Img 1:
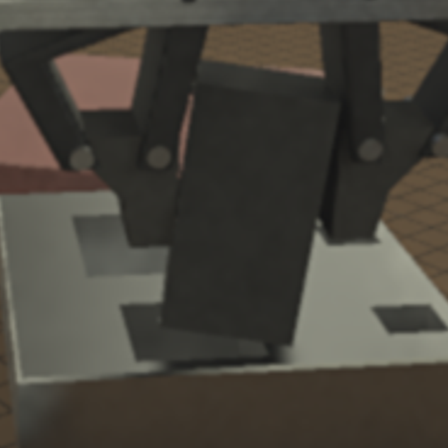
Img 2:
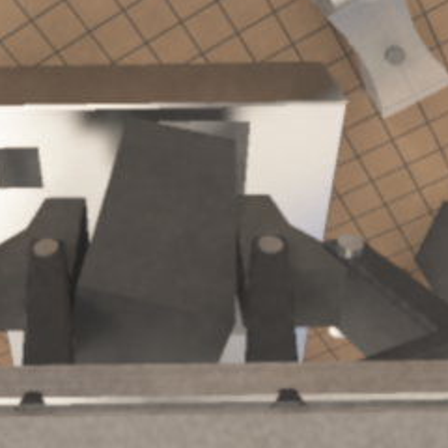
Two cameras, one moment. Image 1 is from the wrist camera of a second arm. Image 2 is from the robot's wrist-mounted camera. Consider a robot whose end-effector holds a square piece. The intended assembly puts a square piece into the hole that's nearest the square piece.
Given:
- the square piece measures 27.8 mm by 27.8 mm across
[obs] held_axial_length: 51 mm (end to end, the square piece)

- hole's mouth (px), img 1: (190, 328)
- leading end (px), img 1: (225, 313)
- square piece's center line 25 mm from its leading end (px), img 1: (244, 203)
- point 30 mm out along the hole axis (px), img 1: (195, 200)
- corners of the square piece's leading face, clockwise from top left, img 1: (163, 282), (285, 300), (292, 346), (159, 327)
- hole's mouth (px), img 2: (195, 165)
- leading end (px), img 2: (171, 169)
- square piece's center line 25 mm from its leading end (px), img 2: (160, 241)
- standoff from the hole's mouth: 4.7 mm
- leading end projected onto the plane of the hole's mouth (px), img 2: (170, 158)
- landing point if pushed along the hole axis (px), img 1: (224, 332)

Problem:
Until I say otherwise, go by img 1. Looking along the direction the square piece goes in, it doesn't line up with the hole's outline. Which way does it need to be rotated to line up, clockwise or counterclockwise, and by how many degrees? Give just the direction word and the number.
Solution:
counterclockwise 11

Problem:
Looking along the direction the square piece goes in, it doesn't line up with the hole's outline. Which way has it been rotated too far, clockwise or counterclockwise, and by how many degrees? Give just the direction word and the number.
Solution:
clockwise 11

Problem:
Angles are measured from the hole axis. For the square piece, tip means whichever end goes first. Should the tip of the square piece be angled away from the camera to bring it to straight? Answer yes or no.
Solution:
yes

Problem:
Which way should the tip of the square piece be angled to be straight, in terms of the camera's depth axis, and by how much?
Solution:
Away from the camera, 5°

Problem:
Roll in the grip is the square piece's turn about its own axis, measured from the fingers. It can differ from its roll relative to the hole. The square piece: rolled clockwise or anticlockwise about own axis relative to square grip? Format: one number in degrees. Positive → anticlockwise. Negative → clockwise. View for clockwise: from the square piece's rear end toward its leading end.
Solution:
-11

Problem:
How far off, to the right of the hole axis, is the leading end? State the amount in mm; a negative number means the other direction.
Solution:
7.2

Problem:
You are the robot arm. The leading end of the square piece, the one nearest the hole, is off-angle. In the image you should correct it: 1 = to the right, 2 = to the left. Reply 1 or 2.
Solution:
1

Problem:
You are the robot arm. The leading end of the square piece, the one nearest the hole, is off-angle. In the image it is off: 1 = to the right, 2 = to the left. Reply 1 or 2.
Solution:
2
